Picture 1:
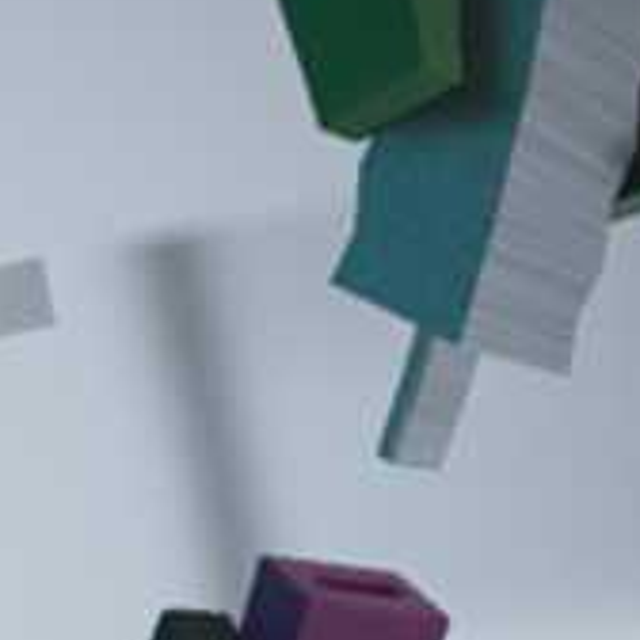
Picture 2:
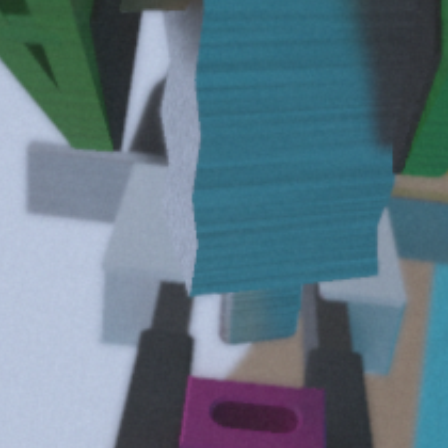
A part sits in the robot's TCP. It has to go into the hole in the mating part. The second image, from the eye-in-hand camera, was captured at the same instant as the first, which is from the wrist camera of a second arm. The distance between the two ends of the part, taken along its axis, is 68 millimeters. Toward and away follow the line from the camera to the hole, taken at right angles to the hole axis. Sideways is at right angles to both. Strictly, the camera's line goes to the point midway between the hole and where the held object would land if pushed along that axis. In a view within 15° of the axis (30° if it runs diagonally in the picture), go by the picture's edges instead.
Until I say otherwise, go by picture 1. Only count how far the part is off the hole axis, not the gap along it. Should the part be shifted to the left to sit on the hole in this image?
Yes
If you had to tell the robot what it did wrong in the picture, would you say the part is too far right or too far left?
I'd say it's too far right.
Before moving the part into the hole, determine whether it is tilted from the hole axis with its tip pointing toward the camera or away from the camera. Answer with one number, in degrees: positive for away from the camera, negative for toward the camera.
1
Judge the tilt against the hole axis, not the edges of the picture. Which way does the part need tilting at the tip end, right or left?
Right
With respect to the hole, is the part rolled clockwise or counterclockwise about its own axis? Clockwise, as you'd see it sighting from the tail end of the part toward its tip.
Counterclockwise
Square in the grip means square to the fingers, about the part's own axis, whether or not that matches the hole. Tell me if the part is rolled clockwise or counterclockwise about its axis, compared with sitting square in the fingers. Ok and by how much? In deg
17° counterclockwise
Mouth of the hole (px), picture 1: (357, 584)
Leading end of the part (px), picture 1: (408, 462)
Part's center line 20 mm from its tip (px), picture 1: (469, 273)
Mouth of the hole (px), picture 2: (255, 414)
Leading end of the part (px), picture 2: (257, 334)
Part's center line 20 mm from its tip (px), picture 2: (269, 195)
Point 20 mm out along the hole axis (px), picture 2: (275, 305)
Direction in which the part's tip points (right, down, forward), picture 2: [-0.09, 0.79, 0.61]
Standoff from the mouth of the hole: 14 mm
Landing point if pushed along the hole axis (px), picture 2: (245, 407)
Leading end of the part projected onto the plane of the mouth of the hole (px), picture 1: (372, 589)
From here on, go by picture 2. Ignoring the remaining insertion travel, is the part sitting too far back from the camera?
Yes.
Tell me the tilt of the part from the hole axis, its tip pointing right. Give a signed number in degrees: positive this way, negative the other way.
4
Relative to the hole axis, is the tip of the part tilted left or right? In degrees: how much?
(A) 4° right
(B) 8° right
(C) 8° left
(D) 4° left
A
